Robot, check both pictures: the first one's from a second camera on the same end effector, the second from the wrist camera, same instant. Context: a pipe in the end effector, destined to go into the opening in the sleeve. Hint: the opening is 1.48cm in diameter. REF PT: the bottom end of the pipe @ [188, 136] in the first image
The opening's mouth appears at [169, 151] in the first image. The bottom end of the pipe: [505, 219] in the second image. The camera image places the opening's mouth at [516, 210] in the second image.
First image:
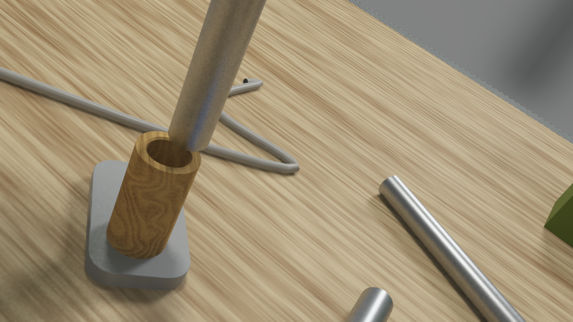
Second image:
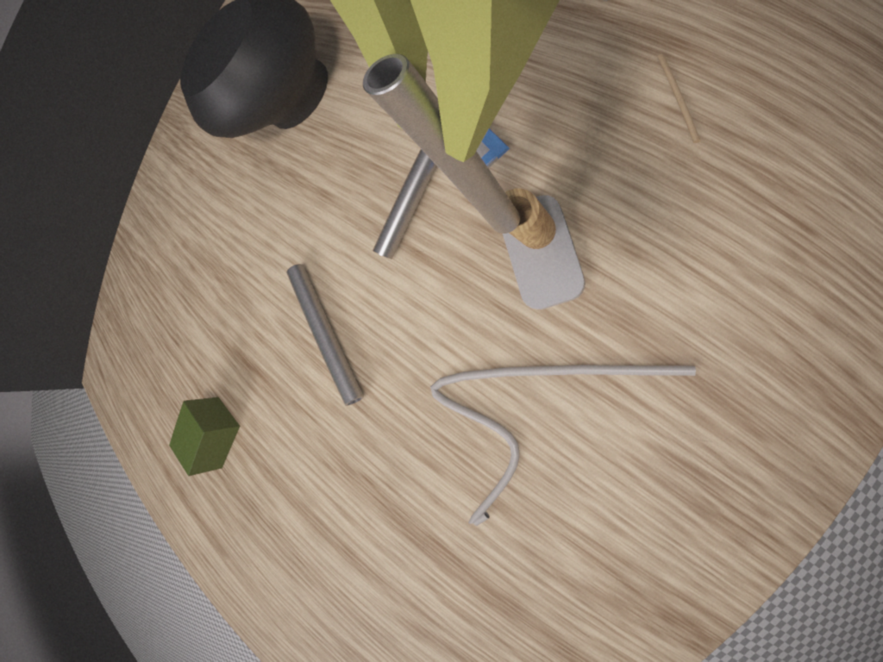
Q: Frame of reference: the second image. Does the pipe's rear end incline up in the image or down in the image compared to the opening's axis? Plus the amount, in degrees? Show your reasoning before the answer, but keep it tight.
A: Leading end at [505, 219]
50 mm back along its center line: [467, 170]
If it were straight, that would be at [463, 186]
The difference has a component of 15.1 px up in the image
At about 2.47 px/mm, that's 15.1 / 2.47 = 6.1 mm
Its rear end leans asin(6.1 / 50) = 7° that way, so its leading end points down in the image
=> up, 7 degrees
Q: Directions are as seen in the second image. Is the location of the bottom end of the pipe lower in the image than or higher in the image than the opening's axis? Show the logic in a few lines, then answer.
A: Leading end at [505, 219], opening at [516, 210]
Gap along the axis ≈ 4.8 mm
Pushed straight in, it lands at [508, 222]
Its miss has a component of 11.1 px down in the image
Scale that way ≈ 1.98 px/mm
Offset = 11.1 / 1.98 = 5.6 mm
=> lower
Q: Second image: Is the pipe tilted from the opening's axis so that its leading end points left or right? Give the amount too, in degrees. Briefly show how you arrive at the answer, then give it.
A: Leading end at [505, 219]
50 mm back along its center line: [467, 170]
If it were straight, that would be at [463, 186]
The difference has a component of 3.2 px right
At about 2.52 px/mm, that's 3.2 / 2.52 = 1.3 mm
Its rear end leans asin(1.3 / 50) = 1° that way, so its leading end points left
=> left, 1 degree
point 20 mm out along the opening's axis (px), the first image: [187, 102]
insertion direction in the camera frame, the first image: [-0.40, 0.76, 0.51]
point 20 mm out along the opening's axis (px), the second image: [503, 197]
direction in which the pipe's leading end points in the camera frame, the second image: [0.40, 0.14, 0.90]
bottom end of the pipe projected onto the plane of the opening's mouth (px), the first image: [184, 147]
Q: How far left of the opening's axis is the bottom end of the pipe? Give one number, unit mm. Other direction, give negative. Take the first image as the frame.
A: -4.3
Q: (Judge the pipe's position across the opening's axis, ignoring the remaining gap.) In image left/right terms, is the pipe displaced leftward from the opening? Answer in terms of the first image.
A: No
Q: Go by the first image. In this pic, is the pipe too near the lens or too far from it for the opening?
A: Too far
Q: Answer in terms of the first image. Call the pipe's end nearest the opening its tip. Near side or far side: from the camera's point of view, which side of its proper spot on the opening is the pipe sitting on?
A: Far side
